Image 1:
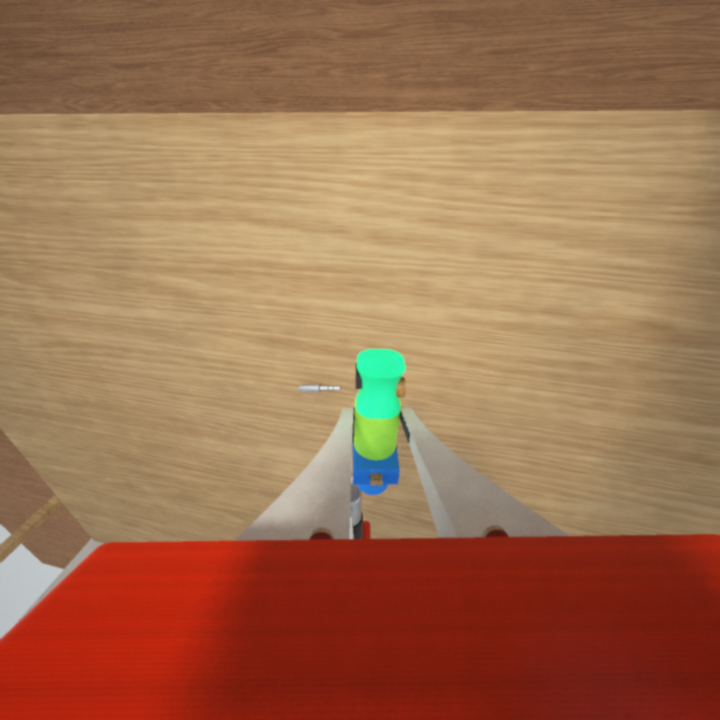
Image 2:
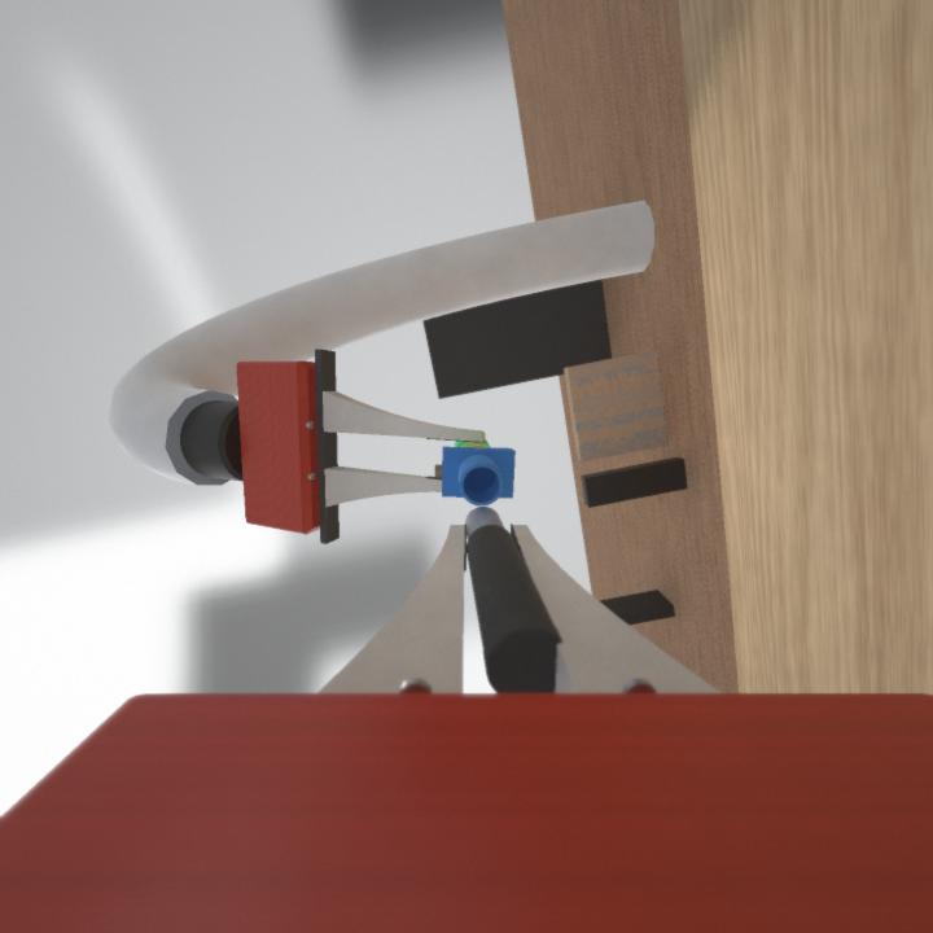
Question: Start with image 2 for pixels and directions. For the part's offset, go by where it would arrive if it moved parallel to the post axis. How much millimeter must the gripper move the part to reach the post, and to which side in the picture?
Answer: 5 mm to the left

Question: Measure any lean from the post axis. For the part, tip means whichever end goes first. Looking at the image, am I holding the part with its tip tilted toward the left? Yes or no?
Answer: Yes

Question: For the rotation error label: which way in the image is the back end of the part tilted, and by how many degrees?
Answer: Right, 1.5°

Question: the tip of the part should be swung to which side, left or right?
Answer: right

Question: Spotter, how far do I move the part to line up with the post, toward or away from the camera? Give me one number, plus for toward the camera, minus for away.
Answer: -13 mm

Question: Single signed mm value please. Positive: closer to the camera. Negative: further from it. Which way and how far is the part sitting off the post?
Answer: 13

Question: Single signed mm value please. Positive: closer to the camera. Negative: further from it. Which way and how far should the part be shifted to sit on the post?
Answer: -13
